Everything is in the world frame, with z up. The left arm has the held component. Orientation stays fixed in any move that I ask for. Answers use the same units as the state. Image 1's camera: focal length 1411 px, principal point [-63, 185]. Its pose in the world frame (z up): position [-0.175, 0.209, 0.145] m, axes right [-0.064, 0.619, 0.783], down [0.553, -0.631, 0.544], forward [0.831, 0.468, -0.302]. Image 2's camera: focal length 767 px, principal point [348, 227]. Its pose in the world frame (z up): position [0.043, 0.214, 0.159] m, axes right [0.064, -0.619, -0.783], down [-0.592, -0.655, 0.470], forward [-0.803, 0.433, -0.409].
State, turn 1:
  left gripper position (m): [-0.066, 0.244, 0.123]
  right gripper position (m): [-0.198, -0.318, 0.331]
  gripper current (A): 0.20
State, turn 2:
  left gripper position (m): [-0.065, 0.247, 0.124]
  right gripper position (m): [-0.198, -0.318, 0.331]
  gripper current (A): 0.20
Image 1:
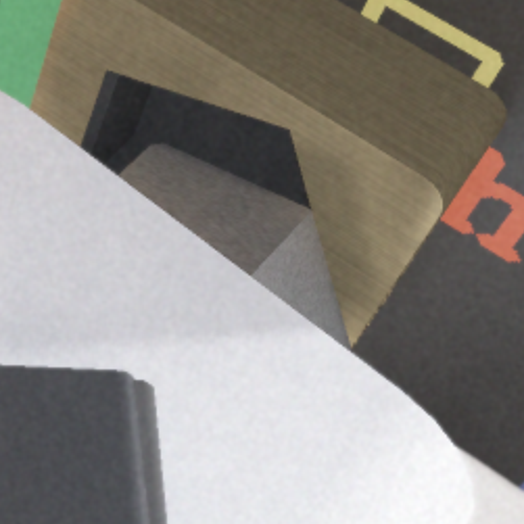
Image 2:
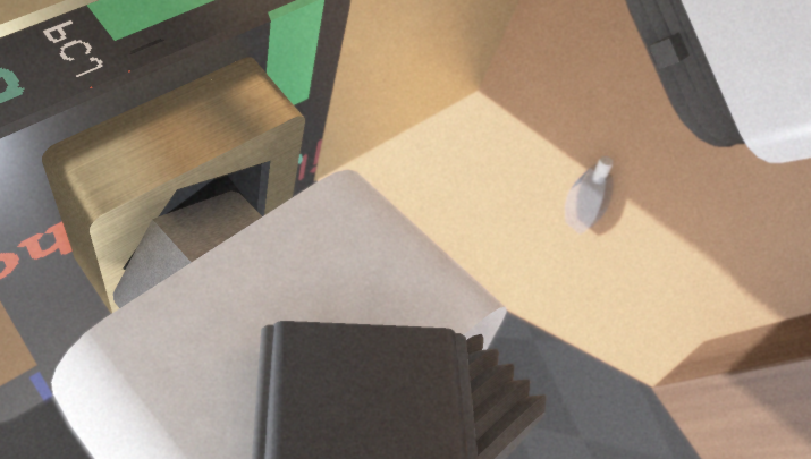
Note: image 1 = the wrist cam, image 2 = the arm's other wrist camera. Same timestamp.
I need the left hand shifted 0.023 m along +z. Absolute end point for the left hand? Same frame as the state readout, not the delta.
[-0.065, 0.247, 0.147]

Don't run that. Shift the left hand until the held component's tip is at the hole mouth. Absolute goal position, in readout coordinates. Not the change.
[-0.065, 0.249, 0.118]
